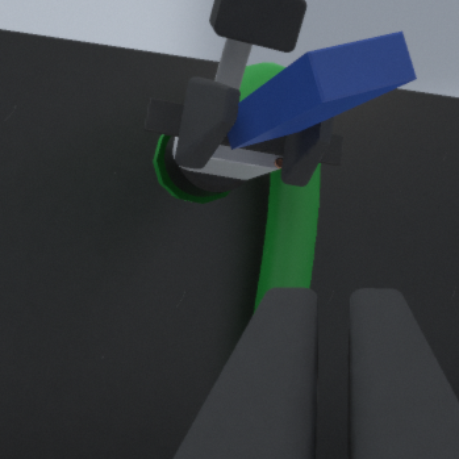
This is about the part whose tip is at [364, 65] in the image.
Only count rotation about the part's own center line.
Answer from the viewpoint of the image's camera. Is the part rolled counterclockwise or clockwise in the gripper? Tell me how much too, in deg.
Counterclockwise, 25°

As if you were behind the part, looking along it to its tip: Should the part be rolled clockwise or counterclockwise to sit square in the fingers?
Counterclockwise

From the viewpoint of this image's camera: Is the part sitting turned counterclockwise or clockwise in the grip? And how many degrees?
Counterclockwise, 25°

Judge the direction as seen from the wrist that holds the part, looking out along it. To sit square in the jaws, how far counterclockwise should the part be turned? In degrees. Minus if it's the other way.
25
